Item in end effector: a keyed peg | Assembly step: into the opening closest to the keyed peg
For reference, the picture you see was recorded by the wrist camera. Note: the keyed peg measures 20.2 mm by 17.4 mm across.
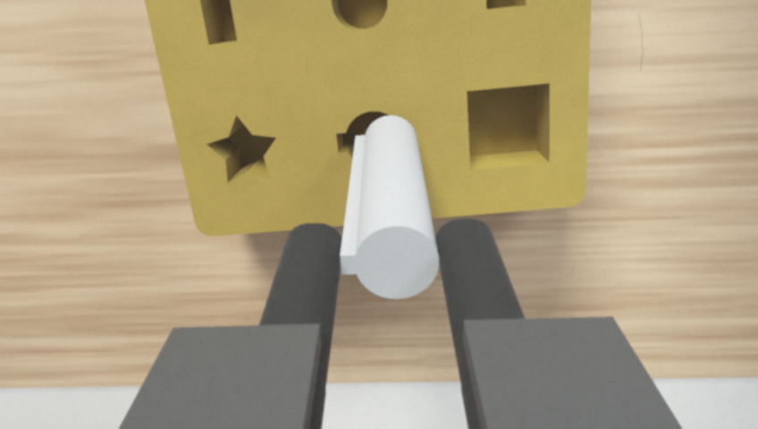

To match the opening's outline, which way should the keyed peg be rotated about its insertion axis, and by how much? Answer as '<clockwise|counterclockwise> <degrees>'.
counterclockwise 3.9

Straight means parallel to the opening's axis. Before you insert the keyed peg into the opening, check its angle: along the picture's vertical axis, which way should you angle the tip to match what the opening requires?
Down

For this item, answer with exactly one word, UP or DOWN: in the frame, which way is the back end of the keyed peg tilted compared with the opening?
DOWN

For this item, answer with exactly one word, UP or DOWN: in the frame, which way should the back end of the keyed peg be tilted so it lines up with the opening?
UP

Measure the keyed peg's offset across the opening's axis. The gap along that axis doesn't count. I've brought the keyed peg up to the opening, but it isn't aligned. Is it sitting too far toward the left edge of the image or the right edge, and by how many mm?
The right edge, 5.7 mm

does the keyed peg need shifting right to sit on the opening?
no

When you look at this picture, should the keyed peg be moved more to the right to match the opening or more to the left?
left

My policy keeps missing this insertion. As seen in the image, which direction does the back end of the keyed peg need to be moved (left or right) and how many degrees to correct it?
Left, 1.6 degrees

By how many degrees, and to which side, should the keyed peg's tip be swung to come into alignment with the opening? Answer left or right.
1.6 degrees, right

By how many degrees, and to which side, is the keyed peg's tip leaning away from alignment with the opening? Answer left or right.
1.6 degrees, left
